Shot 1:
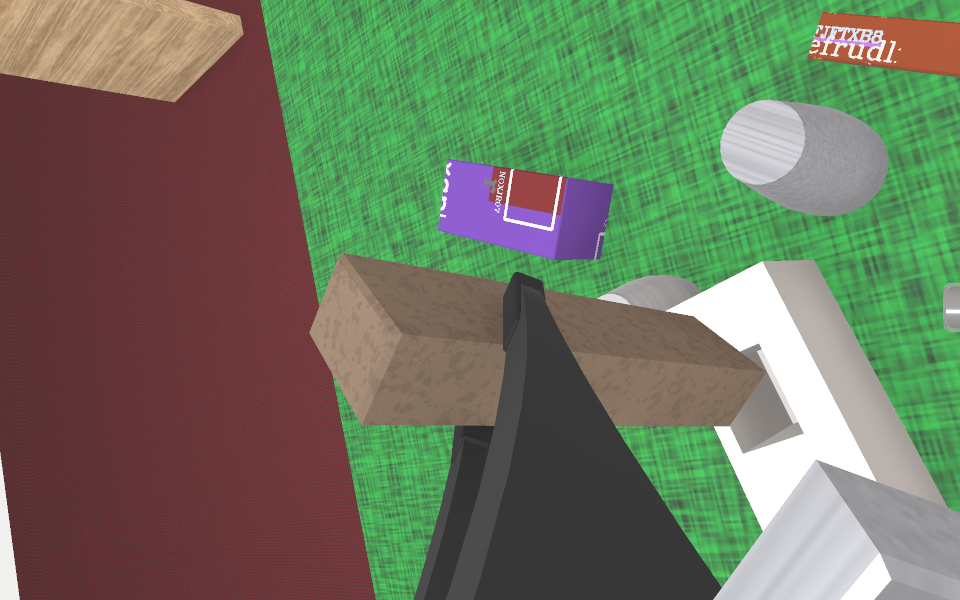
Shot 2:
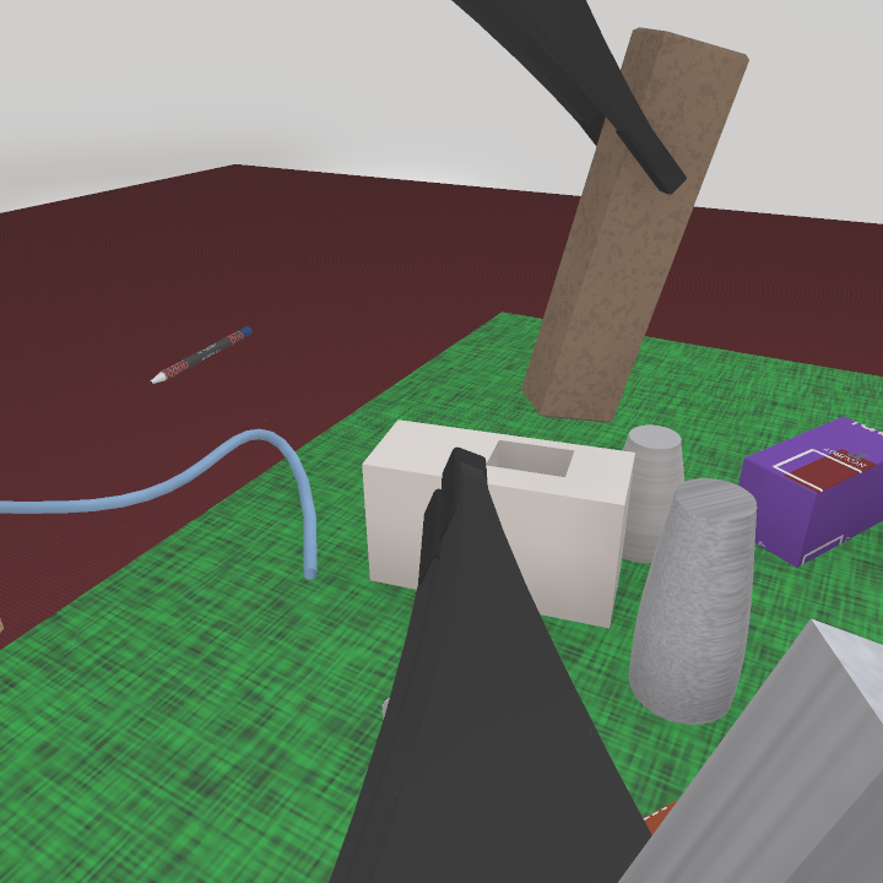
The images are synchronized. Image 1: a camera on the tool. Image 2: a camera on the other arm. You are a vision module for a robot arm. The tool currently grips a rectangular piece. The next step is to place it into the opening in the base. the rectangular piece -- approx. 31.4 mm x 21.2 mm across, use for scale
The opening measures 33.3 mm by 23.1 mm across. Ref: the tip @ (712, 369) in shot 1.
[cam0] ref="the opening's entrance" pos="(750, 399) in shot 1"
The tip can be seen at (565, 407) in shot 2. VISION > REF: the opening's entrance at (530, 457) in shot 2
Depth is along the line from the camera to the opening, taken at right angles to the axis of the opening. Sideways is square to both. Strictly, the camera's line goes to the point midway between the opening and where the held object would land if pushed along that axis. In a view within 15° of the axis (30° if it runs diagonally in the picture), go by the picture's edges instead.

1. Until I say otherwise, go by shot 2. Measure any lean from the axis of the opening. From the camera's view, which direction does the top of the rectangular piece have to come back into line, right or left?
Left

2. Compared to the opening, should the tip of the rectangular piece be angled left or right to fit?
Right.

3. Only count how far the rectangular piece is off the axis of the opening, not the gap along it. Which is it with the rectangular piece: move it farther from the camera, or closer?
Move it farther from the camera, 6 mm.

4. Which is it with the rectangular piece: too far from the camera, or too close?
Too close to the camera, 6 mm.

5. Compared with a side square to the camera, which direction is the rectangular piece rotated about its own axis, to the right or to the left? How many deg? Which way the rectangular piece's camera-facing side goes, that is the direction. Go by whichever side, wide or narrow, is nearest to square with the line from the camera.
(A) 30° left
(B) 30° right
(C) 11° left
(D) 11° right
B

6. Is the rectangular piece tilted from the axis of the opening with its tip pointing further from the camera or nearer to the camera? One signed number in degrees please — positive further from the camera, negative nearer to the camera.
-2

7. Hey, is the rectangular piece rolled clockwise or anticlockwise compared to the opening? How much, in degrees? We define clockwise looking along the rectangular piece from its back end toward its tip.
32° anticlockwise

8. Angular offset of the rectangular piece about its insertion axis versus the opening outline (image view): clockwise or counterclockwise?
counterclockwise

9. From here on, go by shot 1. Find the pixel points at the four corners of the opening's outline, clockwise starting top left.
(702, 368), (758, 343), (804, 433), (742, 453)

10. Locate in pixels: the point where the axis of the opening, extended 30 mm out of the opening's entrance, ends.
(716, 414)

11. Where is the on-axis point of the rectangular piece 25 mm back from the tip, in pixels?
(666, 365)

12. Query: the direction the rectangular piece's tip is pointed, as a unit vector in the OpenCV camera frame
[0.77, 0.12, 0.63]

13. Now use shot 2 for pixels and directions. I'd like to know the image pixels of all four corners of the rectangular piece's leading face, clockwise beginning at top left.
(524, 393), (587, 400), (606, 422), (540, 416)

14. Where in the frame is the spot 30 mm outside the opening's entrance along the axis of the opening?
(534, 393)

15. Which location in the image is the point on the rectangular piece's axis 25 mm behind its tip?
(584, 350)

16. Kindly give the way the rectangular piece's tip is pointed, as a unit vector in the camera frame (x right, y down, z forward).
[-0.23, 0.86, 0.46]

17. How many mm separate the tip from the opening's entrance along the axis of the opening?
27 mm

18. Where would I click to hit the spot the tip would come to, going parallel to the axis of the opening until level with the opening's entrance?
(560, 467)

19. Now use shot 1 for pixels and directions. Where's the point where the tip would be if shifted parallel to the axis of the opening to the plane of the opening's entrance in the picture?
(743, 359)
